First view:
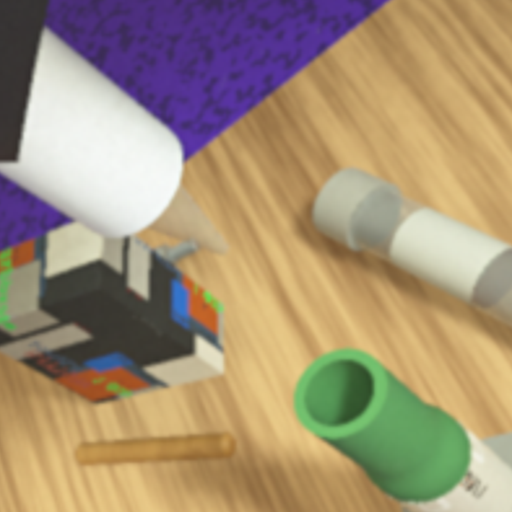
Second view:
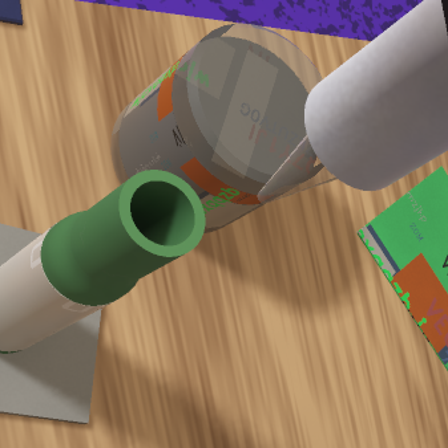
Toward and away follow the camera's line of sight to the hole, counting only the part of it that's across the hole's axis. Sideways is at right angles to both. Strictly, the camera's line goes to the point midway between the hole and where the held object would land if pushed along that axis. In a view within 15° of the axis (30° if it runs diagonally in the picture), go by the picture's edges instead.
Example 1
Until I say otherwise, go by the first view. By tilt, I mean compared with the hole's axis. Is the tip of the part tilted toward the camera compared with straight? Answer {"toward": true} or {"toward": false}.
{"toward": false}
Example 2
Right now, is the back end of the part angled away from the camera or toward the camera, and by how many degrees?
Toward the camera, 3 degrees
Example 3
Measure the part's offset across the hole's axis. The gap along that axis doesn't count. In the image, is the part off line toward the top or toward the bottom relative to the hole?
Toward the top
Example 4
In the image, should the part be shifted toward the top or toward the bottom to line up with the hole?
Toward the bottom
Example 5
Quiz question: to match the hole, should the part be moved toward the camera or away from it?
Toward it
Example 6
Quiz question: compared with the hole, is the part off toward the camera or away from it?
Away from it
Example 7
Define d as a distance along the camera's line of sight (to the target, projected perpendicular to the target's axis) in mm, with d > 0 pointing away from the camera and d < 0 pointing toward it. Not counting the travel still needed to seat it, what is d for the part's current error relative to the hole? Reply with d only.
7.5
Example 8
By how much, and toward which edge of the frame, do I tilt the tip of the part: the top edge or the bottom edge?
3° toward the bottom edge
